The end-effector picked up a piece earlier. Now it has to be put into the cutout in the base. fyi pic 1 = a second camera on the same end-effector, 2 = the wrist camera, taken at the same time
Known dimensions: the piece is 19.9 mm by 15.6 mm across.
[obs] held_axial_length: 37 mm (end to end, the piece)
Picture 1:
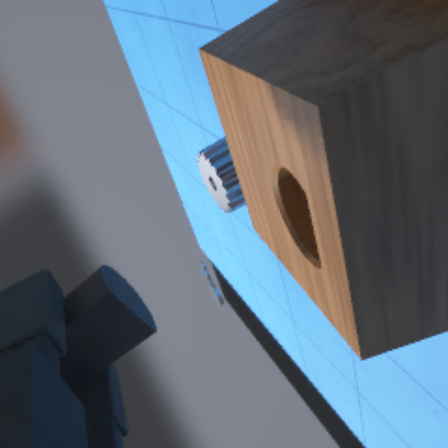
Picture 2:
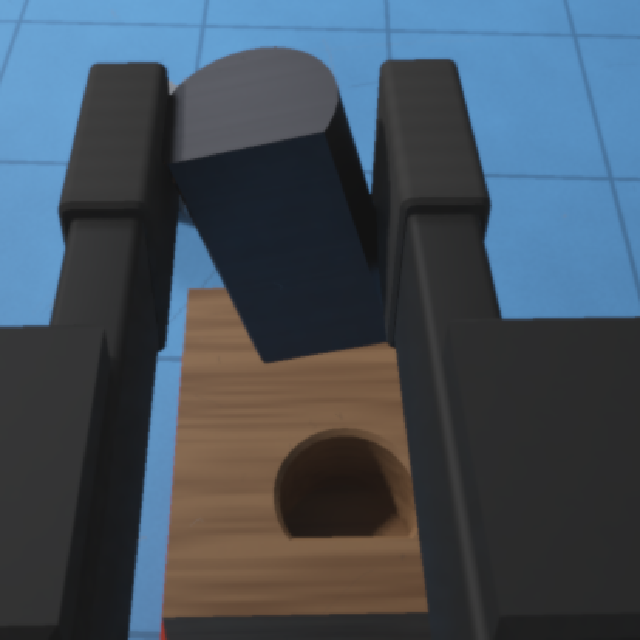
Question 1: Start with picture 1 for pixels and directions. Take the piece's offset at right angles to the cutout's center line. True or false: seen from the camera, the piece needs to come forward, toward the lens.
True
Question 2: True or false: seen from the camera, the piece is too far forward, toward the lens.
False
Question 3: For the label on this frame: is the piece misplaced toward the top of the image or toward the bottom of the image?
Bottom
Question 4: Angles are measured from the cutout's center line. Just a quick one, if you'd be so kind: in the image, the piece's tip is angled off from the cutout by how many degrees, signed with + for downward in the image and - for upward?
-13°
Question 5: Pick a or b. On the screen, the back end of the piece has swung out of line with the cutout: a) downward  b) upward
a
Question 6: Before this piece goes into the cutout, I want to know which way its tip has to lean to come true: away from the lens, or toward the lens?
Away from the lens
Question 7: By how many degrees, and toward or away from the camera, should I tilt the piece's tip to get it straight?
7 degrees, away from the camera.
